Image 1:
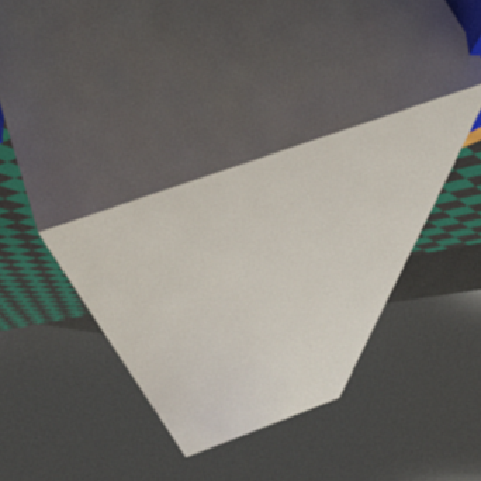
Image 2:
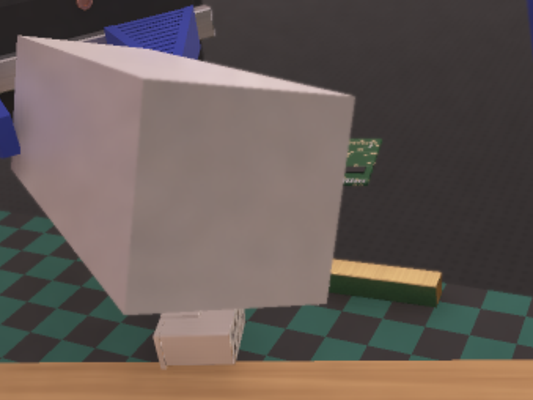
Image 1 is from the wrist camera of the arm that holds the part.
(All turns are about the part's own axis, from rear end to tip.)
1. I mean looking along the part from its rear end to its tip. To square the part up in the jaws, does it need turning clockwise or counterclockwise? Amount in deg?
20° clockwise

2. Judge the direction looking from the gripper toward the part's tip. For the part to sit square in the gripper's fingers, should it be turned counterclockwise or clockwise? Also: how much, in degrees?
20° clockwise

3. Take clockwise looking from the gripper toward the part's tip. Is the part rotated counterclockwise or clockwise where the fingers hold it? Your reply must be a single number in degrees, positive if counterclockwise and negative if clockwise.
+20

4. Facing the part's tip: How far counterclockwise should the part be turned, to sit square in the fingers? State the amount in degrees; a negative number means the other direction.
+20
